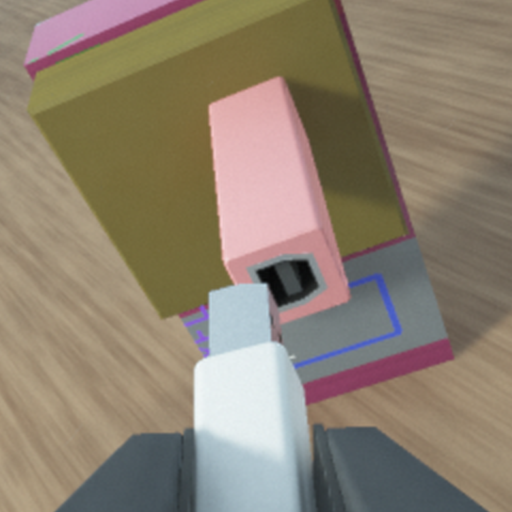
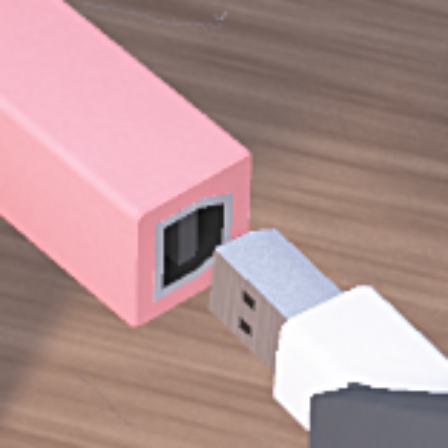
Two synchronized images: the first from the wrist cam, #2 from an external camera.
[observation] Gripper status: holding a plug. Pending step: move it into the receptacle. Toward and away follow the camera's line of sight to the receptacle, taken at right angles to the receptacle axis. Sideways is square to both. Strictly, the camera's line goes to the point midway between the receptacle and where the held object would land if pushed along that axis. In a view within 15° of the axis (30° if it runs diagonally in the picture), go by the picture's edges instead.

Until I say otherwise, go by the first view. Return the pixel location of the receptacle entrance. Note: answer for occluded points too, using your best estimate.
(289,281)
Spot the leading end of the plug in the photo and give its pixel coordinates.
(246,304)
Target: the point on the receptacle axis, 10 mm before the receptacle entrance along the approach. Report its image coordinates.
(298,328)
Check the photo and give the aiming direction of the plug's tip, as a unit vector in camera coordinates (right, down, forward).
[-0.02, -0.69, 0.73]
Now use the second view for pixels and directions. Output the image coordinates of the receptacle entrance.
(193,241)
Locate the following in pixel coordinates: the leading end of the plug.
(240,262)
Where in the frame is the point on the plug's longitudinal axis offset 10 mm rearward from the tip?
(306,326)
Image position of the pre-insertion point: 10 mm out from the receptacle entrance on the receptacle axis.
(261,298)
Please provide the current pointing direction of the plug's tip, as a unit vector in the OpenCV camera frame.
[-0.55, -0.54, 0.64]
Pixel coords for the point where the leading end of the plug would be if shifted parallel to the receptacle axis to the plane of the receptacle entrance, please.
(160,195)
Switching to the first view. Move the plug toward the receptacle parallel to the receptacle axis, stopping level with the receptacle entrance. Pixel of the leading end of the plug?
(239,249)
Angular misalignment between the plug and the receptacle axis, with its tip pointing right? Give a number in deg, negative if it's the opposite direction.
3
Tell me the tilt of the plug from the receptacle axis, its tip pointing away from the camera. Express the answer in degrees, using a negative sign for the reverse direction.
-3
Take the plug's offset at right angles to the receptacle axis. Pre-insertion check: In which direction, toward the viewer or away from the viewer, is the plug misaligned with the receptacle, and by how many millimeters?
Toward the viewer, 7 mm
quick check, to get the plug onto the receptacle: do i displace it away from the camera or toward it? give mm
away from the camera, 7 mm
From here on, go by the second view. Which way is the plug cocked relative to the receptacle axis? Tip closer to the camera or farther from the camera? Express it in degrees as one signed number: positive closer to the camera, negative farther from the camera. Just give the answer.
0
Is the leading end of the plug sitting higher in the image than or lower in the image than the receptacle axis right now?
Higher
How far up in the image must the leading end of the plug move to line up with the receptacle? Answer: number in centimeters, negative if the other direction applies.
-0.1
